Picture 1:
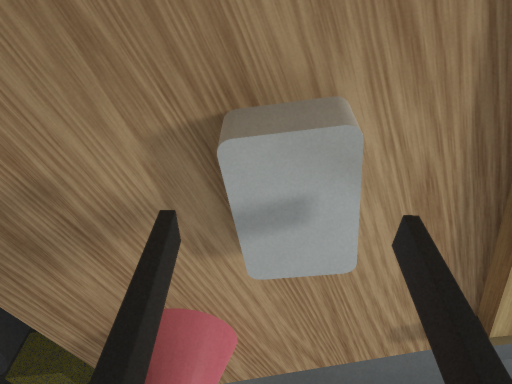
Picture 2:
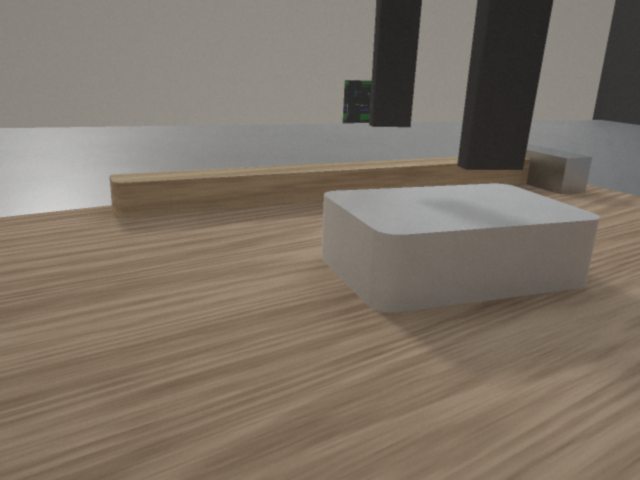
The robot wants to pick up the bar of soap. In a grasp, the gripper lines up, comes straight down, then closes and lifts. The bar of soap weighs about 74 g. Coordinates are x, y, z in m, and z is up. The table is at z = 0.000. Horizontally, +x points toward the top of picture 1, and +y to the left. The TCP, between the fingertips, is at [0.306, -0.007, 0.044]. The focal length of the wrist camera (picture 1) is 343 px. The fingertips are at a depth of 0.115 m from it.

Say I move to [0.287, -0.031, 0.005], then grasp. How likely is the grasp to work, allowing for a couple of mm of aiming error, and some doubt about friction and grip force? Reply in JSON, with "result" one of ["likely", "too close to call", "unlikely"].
{"result": "unlikely"}
